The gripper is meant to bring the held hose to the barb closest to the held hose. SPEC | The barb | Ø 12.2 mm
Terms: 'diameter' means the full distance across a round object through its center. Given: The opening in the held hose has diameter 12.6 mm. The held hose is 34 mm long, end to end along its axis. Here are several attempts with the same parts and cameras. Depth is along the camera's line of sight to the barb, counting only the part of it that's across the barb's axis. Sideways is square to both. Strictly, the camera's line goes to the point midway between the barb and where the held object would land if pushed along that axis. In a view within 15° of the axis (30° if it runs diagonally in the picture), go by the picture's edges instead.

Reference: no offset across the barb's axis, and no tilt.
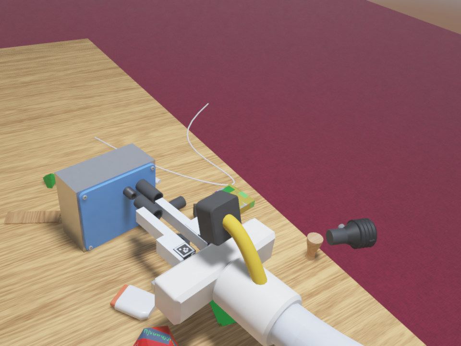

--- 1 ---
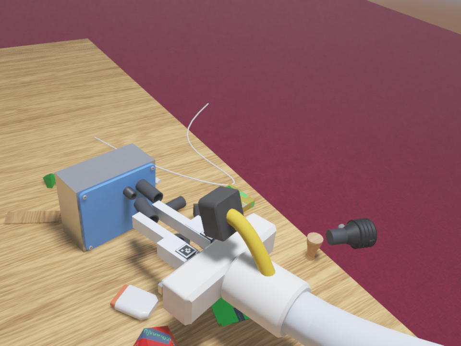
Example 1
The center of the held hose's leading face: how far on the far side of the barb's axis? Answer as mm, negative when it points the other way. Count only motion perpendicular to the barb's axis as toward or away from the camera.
-1

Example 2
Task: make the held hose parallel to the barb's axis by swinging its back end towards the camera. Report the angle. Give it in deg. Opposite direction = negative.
-7

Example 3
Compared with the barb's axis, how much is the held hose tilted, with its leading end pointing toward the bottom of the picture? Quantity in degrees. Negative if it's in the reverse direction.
-11
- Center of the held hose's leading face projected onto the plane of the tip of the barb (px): (132, 196)

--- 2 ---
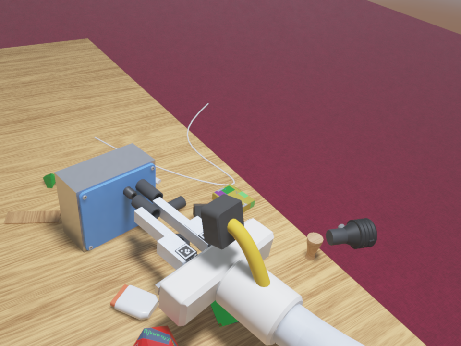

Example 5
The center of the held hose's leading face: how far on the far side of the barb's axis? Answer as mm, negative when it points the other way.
0

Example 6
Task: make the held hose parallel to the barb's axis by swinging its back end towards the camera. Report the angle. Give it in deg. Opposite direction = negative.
0

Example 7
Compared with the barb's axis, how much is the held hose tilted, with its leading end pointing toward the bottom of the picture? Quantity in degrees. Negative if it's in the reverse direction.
2
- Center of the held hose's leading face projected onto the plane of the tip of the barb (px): (132, 197)

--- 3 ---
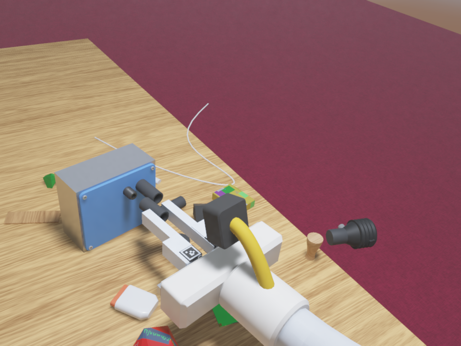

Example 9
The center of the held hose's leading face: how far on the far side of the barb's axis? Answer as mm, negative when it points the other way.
0

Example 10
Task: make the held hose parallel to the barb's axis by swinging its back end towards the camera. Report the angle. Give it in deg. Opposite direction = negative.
2

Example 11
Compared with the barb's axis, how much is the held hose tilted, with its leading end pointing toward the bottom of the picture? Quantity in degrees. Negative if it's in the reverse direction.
2
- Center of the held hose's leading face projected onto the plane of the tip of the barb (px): (134, 195)

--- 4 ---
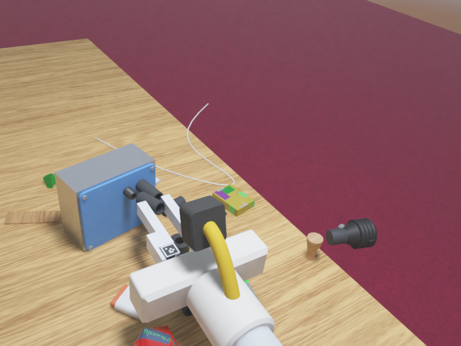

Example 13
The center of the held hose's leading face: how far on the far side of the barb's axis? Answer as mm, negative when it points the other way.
0

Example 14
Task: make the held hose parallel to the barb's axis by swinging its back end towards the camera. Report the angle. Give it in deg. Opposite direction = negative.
-5

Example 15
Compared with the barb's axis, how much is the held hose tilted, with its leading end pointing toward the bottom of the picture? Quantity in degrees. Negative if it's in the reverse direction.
8
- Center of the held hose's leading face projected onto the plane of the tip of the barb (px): (136, 193)

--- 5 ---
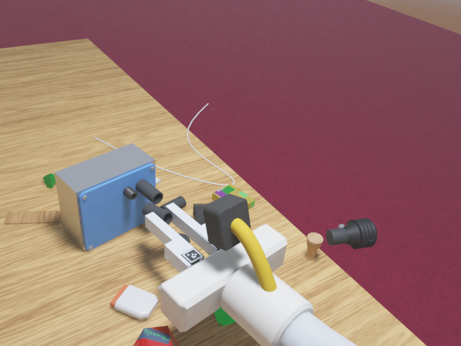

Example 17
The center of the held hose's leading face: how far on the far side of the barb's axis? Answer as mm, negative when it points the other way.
1

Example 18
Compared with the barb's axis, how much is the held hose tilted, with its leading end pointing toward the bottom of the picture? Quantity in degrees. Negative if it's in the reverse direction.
10
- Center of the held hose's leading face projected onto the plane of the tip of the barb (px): (133, 197)

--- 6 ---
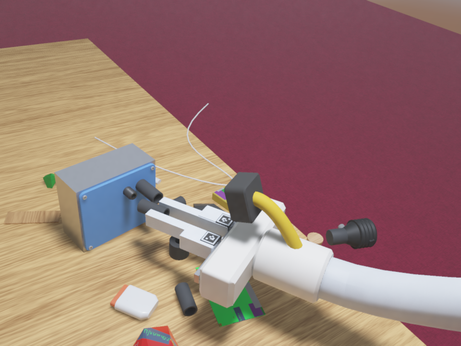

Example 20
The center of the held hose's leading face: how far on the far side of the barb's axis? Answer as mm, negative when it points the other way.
-1

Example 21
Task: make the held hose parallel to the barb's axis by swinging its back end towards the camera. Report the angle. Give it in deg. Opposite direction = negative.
8

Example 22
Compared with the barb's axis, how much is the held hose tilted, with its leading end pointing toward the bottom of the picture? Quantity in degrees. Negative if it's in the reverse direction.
16
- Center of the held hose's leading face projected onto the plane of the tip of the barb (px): (131, 197)

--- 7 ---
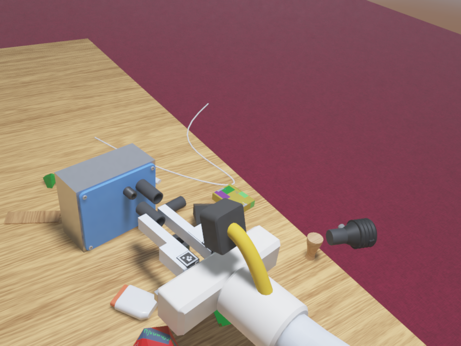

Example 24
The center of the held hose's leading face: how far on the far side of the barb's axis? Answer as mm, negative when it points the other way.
-3

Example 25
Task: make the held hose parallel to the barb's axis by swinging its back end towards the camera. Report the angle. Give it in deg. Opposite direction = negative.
0

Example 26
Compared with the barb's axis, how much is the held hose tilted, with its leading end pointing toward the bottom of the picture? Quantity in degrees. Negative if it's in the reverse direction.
1
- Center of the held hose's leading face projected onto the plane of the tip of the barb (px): (130, 198)
